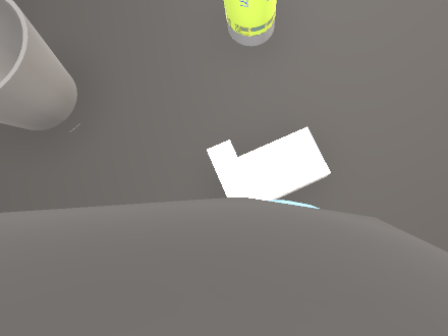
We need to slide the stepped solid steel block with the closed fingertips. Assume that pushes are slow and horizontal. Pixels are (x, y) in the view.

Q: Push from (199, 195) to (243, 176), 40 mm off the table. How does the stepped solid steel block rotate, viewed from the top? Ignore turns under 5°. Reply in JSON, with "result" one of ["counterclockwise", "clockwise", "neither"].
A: {"result": "neither"}
